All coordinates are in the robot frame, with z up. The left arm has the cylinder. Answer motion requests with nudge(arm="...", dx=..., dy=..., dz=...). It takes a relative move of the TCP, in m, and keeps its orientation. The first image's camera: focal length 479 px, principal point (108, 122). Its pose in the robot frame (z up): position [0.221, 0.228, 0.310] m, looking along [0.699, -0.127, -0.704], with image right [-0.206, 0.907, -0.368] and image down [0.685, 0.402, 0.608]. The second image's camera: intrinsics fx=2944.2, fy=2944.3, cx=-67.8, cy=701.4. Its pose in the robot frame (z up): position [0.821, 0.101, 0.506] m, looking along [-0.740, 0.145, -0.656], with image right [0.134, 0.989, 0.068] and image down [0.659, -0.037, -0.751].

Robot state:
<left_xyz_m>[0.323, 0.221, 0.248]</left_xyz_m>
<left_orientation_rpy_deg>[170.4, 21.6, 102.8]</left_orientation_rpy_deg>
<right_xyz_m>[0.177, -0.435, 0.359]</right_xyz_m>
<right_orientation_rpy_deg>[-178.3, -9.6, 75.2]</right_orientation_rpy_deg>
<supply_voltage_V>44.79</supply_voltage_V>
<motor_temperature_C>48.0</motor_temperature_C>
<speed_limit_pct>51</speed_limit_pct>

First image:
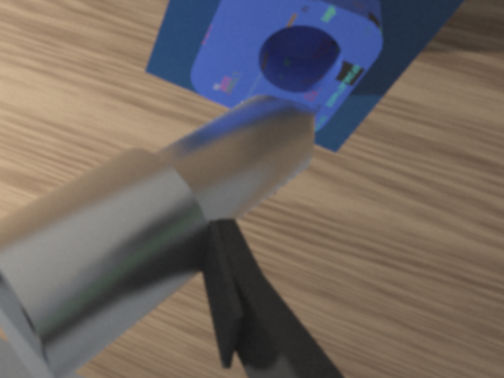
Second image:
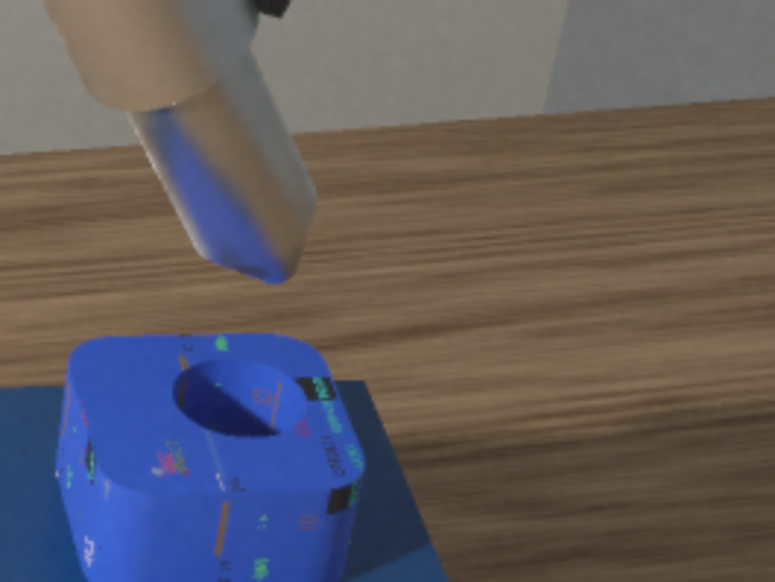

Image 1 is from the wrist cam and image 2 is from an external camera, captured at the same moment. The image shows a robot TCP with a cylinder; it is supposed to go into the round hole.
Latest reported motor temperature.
48.0 C

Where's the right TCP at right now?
[0.177, -0.435, 0.359]
